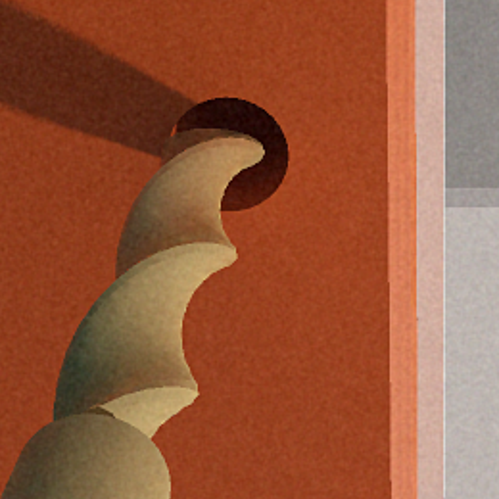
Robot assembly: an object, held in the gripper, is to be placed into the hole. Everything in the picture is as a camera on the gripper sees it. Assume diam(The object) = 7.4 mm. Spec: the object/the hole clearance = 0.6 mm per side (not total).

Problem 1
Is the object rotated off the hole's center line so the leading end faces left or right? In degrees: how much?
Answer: 0°
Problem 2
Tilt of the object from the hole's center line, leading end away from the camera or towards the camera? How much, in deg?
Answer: 0°
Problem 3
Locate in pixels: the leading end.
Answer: (213, 150)
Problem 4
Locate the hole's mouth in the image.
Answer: (228, 154)
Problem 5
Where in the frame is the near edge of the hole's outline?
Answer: (247, 100)
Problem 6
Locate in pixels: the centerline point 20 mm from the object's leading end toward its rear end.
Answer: (173, 260)
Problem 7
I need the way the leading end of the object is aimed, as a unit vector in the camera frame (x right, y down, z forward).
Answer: [0.00, -0.27, 0.96]
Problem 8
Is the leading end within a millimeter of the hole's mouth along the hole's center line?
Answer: Yes
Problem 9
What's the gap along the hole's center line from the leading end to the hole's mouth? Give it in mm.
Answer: 0.2 mm
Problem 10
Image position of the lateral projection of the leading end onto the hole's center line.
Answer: (227, 155)
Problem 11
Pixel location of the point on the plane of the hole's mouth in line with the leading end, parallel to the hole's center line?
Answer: (213, 149)
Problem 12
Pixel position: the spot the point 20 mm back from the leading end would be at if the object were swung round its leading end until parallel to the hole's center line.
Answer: (173, 260)
